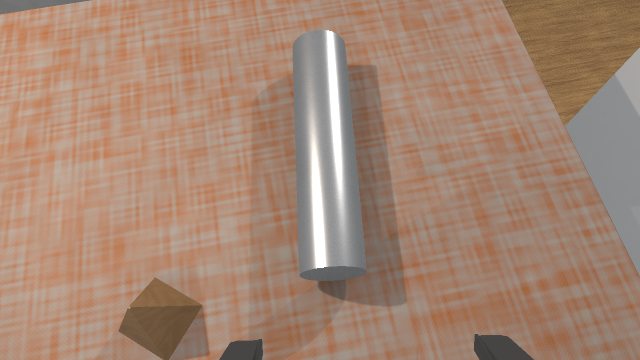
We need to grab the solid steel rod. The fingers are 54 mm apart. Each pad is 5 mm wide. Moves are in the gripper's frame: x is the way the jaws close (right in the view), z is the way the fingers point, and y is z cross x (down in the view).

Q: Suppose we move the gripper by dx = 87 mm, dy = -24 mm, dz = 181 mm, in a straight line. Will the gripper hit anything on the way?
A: No

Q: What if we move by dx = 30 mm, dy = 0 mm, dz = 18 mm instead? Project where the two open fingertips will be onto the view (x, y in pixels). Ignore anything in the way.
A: (373, 310) and (556, 306)

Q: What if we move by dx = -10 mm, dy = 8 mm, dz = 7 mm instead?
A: (230, 359) and (426, 355)

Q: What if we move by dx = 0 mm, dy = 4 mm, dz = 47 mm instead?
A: (280, 284) and (429, 280)

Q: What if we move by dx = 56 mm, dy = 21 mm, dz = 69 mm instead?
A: (419, 296) and (548, 293)
